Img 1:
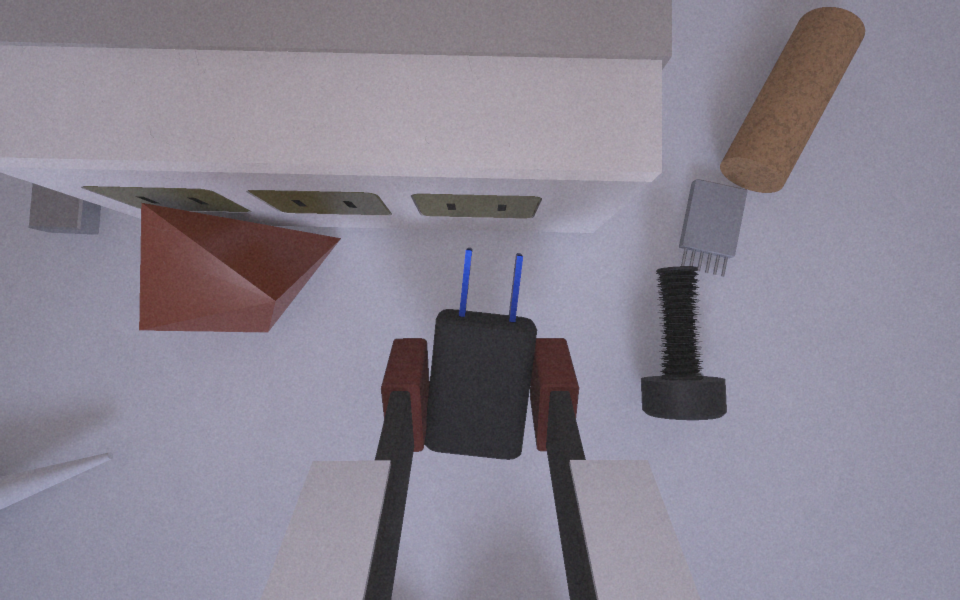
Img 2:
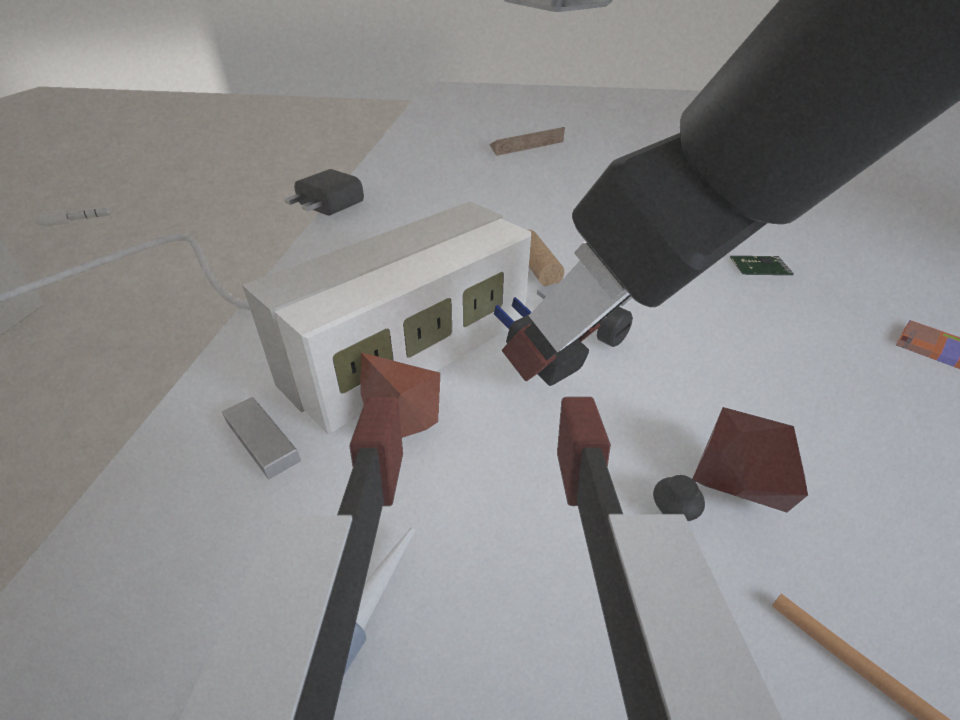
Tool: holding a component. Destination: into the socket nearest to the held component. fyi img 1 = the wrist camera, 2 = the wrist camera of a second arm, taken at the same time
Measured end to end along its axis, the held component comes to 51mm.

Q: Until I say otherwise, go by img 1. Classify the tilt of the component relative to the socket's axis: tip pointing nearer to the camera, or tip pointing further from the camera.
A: Nearer

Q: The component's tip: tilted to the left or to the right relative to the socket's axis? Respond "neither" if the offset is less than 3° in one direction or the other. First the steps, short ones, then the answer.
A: Tip at [494, 251]
50 mm back along its center line: [473, 438]
If it were straight, that would be at [490, 453]
The difference has a component of 17.0 px to the left
At about 3.92 px/mm, that's 17.0 / 3.92 = 4.3 mm
Its tail end leans asin(4.3 / 50) = 5° that way, so its tip points to the right
Final answer: Right

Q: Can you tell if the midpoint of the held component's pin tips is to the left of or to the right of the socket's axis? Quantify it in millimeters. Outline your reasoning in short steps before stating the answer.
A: Tip at [494, 251], socket at [476, 207]
Gap along the axis ≈ 10.9 mm
Pushed straight in, it lands at [495, 208]
Its miss has a component of 18.8 px to the right
Scale that way ≈ 3.97 px/mm
Offset = 18.8 / 3.97 = 4.7 mm
Final answer: Right, 4.7 mm
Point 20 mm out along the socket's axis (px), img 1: [474, 286]
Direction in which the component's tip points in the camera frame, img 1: [0.11, -0.98, -0.16]
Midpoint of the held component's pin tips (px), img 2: [504, 305]
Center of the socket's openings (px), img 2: [483, 299]
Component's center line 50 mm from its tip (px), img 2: [568, 366]
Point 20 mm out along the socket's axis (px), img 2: [510, 315]
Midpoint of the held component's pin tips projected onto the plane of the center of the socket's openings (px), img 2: [489, 296]

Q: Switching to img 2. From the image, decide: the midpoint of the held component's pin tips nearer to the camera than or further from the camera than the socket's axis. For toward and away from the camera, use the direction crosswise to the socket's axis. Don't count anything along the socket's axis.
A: Further

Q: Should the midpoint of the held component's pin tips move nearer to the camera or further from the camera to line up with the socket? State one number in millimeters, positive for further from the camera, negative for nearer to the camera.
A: -3.6
